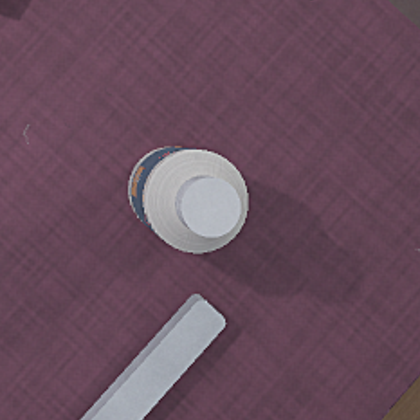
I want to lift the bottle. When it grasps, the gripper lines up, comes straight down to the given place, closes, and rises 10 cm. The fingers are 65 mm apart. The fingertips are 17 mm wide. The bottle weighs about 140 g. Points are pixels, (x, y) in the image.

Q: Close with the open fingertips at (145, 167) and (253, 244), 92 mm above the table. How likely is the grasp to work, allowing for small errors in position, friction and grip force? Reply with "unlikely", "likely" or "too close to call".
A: likely
